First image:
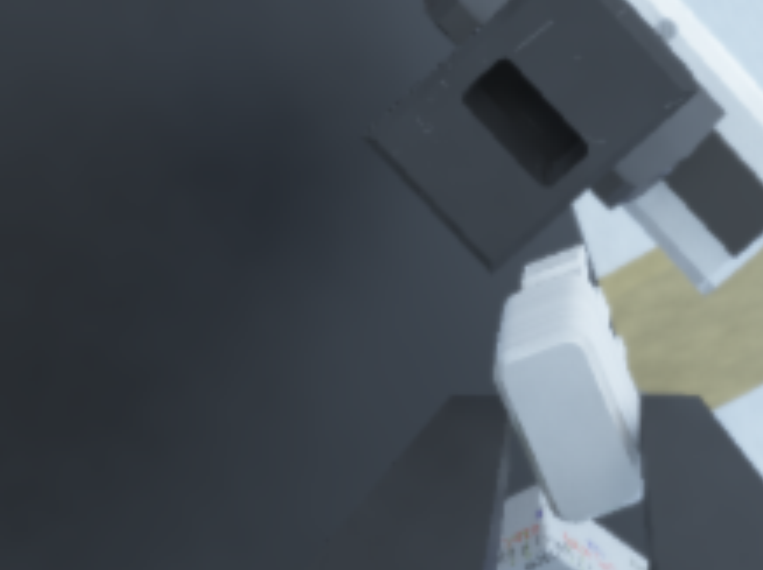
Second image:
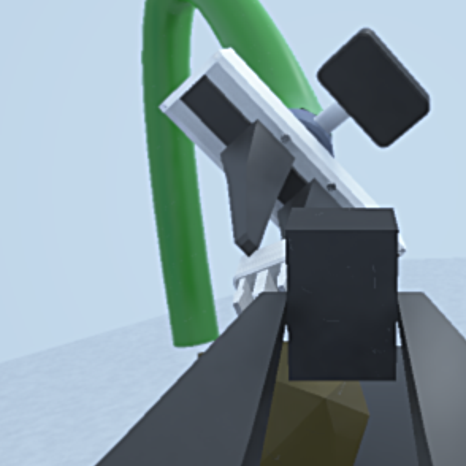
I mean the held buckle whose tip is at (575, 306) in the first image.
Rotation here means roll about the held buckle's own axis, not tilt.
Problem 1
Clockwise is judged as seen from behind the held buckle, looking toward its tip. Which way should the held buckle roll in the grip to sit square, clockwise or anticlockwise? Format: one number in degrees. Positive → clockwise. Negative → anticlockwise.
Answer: 21
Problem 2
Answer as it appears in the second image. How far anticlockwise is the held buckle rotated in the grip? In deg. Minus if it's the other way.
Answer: -21
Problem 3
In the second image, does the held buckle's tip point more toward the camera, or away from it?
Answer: toward
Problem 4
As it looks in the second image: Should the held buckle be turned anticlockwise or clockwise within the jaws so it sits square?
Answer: anticlockwise
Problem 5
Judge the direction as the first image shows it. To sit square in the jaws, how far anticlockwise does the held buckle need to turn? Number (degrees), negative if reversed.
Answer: -21
